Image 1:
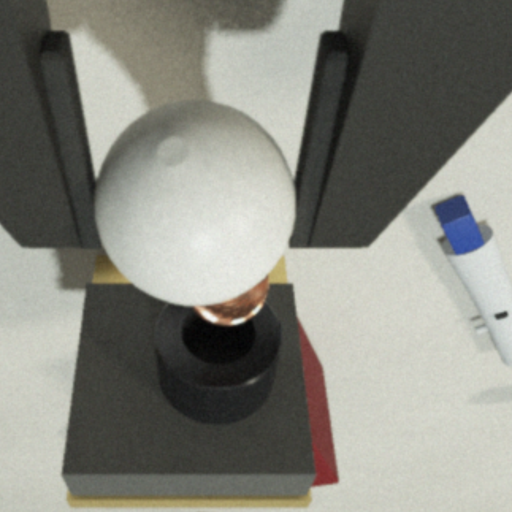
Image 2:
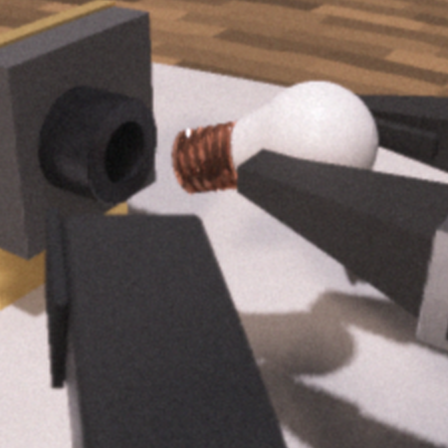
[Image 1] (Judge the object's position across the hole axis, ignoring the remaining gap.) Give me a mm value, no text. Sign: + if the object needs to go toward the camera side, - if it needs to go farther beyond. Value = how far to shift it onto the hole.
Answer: -2.6
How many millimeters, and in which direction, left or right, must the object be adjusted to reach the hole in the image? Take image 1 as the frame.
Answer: 1.1 mm, left
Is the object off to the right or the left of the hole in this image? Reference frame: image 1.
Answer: The right
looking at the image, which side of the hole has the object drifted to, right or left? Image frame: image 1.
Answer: right
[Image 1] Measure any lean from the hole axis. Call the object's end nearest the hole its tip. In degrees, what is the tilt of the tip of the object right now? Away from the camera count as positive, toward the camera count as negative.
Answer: +19°
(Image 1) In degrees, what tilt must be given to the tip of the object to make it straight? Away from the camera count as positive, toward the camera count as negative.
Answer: -19°
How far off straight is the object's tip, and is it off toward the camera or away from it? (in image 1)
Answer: 19°, away from the camera
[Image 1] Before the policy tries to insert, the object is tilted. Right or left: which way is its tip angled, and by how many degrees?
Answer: Right, 9 degrees
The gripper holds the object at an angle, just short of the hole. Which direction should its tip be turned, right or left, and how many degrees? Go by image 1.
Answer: Left, 9 degrees
